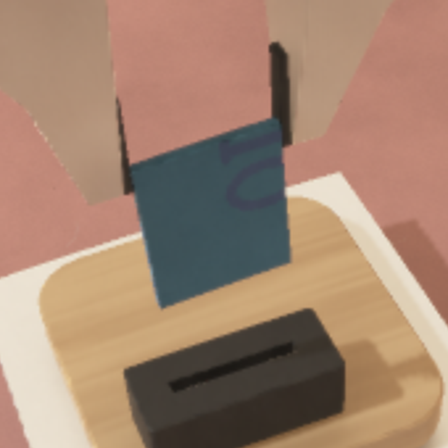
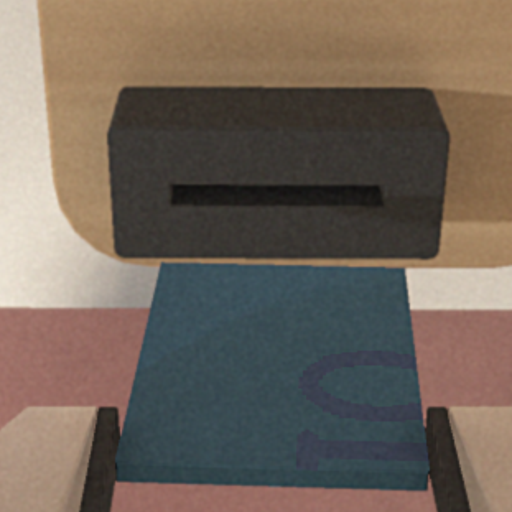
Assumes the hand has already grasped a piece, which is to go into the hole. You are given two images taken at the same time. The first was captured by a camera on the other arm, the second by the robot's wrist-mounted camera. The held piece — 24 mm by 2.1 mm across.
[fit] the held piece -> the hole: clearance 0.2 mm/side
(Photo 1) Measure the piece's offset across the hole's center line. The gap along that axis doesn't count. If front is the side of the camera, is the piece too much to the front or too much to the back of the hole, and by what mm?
Too much to the back, 1.0 mm.
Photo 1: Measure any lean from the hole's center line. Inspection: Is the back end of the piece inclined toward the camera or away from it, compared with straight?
The back end is inclined 3° toward the camera.
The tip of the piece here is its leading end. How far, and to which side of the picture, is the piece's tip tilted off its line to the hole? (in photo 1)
2° to the right
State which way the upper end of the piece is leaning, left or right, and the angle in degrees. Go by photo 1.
Left, 2 degrees
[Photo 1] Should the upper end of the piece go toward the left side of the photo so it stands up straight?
No
